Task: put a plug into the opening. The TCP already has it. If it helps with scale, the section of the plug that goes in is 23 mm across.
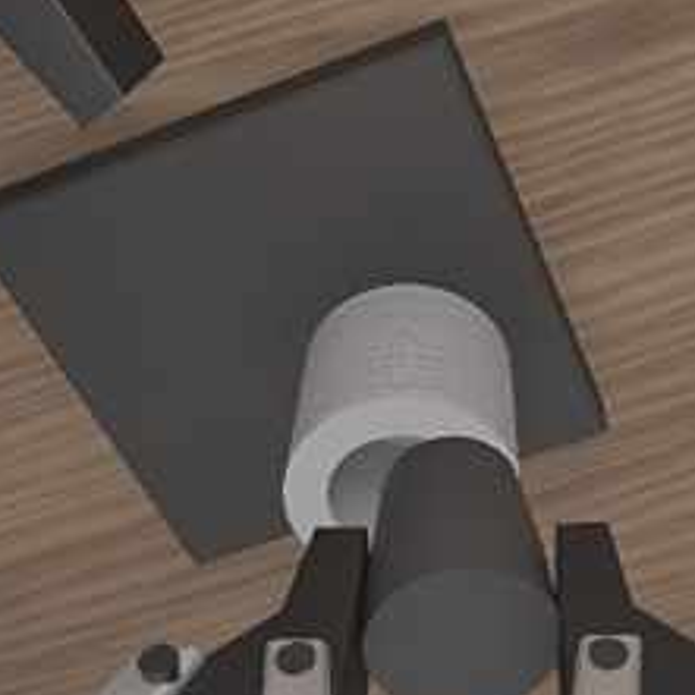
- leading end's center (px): [450, 491]
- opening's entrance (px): [402, 496]
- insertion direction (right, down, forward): [-0.05, -0.51, 0.86]
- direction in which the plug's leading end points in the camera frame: [-0.10, -0.50, 0.86]
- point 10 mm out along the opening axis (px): [400, 538]
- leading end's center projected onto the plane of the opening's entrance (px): [450, 425]
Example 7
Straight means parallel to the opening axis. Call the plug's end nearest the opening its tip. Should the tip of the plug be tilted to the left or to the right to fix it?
The tip should be tilted to the right.
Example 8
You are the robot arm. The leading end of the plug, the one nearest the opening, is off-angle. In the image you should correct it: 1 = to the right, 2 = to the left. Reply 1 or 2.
1
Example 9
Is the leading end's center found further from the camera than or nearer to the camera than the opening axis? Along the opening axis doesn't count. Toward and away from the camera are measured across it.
nearer
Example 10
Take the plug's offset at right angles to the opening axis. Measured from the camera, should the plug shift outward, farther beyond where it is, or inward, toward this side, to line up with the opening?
Outward
